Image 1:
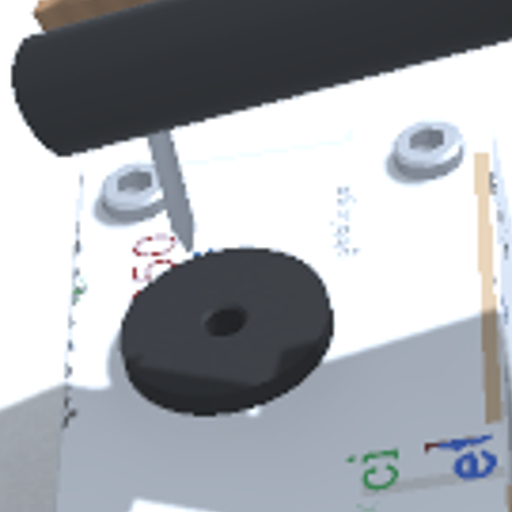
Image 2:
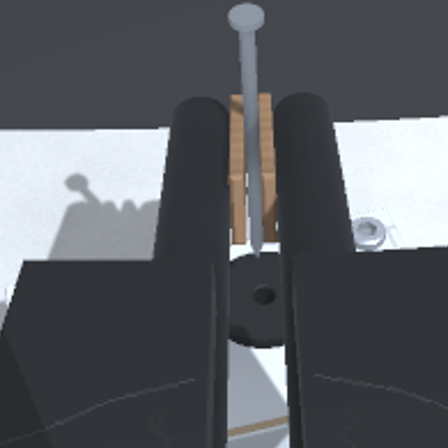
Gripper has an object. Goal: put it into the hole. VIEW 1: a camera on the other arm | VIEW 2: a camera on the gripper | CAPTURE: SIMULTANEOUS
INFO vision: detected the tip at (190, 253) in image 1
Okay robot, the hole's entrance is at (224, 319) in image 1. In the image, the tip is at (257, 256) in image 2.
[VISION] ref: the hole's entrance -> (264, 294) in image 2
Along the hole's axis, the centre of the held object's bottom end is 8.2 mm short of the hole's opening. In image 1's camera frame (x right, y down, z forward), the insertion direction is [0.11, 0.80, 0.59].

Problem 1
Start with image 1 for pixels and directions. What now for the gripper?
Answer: Shift the object 1.3 mm to the right. Then push it straight in.
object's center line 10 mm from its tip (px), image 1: (165, 160)
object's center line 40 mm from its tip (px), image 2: (248, 53)
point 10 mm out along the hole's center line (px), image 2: (262, 253)
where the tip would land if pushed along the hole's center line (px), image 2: (258, 289)
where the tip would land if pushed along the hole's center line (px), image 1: (209, 326)
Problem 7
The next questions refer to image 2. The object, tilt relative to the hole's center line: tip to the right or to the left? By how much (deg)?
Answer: 0°
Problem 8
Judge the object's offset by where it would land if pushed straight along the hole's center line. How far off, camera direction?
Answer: 1.0 mm too far from the camera.
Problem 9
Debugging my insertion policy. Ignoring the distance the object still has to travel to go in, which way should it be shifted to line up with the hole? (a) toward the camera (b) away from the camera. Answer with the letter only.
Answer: a
